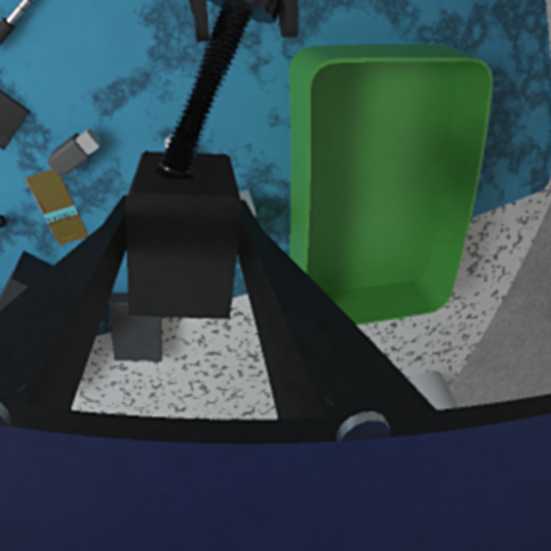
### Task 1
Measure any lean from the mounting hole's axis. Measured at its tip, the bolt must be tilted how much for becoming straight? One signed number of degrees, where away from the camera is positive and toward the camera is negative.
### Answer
+10°

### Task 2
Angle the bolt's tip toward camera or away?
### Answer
away

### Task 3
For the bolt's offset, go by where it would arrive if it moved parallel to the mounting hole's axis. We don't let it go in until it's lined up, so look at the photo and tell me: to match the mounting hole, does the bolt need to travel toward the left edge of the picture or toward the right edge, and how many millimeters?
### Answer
Toward the right edge, 1.6 mm

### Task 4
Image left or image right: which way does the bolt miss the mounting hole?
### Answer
Image left

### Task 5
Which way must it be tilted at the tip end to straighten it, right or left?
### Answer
right

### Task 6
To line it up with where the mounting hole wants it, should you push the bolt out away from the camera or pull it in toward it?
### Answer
Push out
